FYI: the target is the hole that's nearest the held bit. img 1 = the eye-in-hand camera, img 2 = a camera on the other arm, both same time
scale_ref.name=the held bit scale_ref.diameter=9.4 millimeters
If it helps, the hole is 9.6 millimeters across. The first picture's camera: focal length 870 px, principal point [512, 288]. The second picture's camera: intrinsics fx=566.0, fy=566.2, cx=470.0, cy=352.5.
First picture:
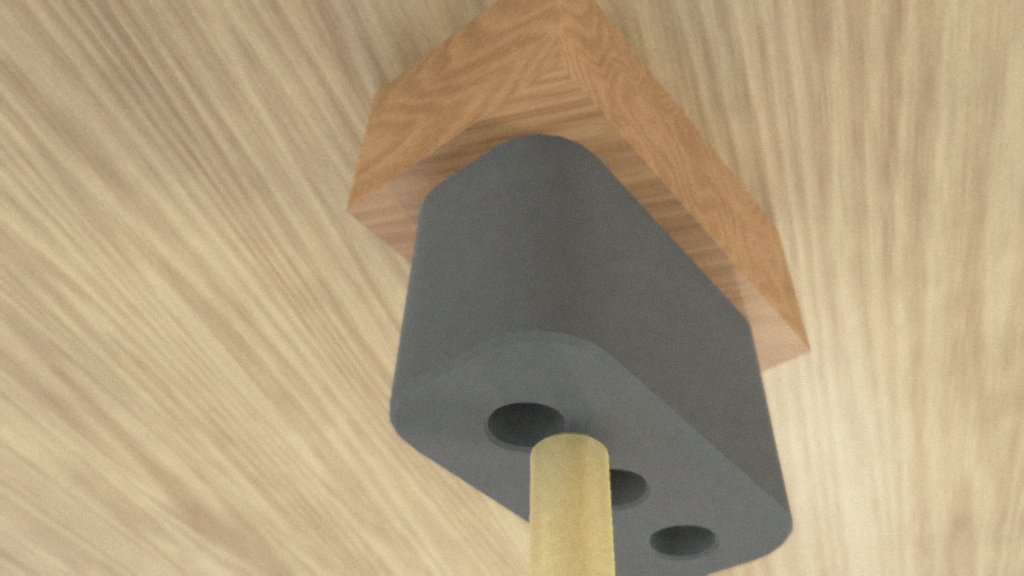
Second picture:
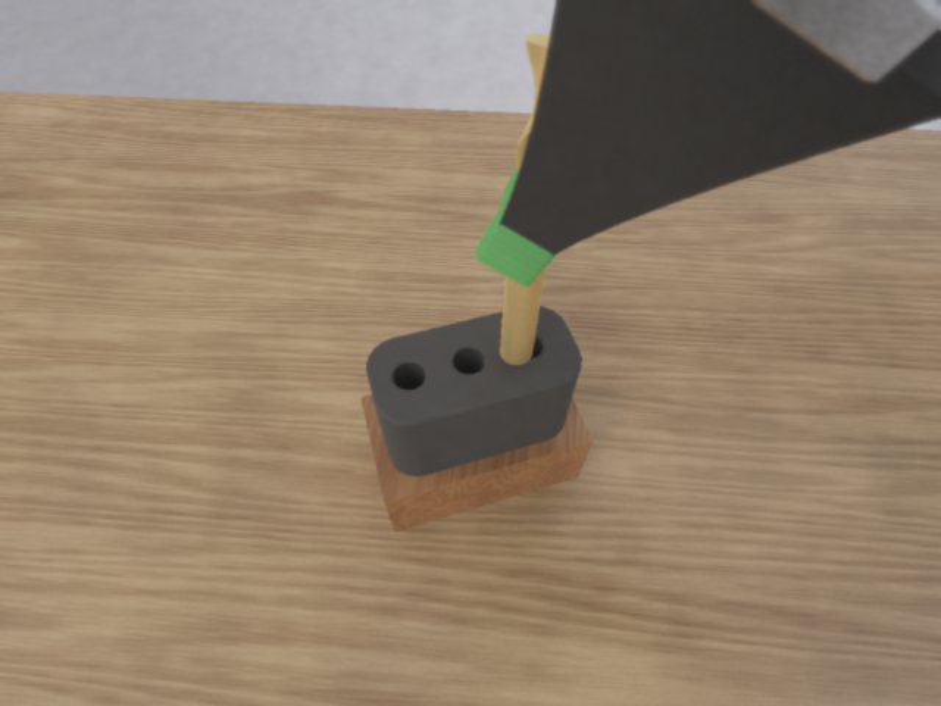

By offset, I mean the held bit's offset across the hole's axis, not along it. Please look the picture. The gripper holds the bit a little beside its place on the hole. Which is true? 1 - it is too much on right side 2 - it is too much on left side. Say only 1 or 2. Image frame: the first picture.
1

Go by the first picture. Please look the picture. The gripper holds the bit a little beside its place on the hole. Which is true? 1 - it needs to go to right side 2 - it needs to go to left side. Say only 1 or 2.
2

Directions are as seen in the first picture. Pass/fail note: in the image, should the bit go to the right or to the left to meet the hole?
To the left

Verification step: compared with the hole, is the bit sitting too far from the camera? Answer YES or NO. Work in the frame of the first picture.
YES

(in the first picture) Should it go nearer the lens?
Yes

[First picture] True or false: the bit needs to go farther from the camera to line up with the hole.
False
